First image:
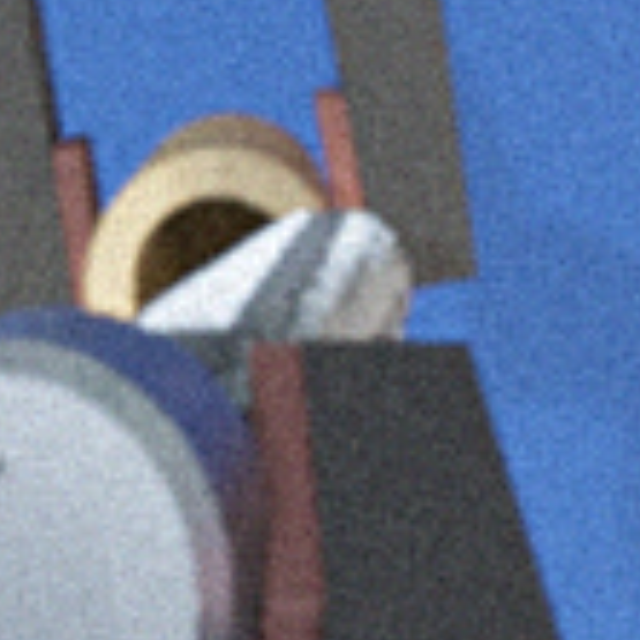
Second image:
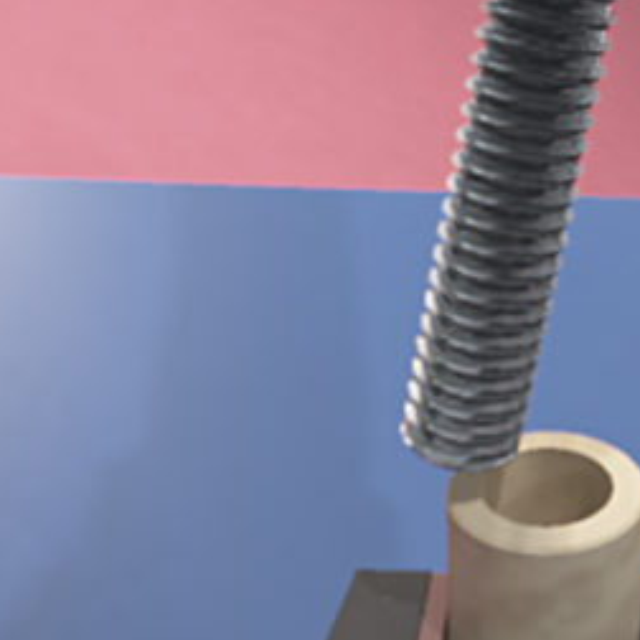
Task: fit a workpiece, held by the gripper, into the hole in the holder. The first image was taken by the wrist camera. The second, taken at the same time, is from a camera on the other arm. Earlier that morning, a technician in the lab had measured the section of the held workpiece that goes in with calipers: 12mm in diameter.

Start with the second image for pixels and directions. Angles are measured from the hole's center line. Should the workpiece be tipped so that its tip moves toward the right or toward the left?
Its tip should move toward the right.
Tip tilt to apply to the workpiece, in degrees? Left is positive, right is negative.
-11°
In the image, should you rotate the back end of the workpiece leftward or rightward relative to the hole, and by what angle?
Leftward, 11°
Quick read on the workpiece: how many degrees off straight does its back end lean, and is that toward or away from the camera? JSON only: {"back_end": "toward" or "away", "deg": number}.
{"back_end": "toward", "deg": 2}
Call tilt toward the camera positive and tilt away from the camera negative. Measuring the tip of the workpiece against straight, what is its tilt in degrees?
-2°
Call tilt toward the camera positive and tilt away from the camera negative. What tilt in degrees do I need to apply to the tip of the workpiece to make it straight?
+2°
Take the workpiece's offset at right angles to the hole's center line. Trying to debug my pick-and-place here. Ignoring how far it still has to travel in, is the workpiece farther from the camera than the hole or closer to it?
Farther
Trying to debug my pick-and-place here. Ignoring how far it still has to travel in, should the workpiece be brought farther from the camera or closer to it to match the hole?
Closer
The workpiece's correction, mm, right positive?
8.4 mm
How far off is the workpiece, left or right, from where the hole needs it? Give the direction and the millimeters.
8.4 mm left
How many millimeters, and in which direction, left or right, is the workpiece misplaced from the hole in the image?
8.4 mm, left
